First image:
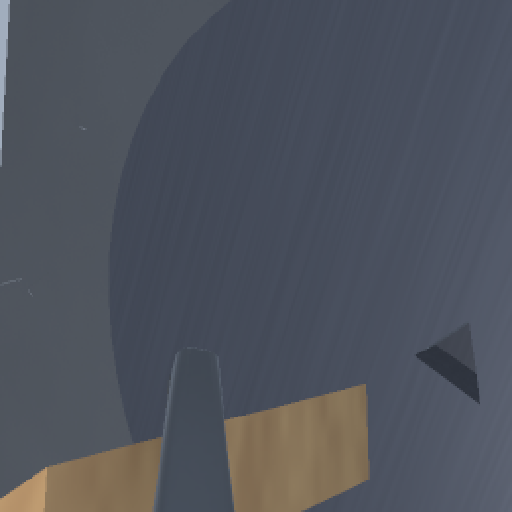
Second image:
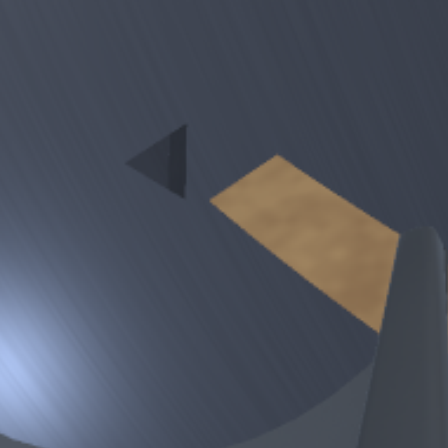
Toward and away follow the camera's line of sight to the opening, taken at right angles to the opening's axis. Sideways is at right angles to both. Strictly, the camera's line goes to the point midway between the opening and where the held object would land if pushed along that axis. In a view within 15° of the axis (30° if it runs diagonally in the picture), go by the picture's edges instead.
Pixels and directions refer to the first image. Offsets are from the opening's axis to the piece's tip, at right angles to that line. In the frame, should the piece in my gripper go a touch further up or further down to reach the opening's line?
up
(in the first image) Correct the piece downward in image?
No
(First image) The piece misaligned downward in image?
Yes
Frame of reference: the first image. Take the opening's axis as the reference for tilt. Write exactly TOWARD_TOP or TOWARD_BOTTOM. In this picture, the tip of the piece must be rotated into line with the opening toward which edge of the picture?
TOWARD_TOP
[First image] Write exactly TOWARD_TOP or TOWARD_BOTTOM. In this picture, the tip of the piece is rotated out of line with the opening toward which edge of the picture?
TOWARD_BOTTOM
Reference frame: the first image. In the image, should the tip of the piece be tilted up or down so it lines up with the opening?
up
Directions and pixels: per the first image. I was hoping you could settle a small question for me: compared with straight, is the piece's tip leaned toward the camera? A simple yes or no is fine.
No
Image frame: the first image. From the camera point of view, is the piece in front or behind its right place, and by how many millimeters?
Behind, 0.6 mm
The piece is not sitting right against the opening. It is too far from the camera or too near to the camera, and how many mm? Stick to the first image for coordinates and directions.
Too far from the camera, by 0.6 mm.
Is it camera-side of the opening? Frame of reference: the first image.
No.
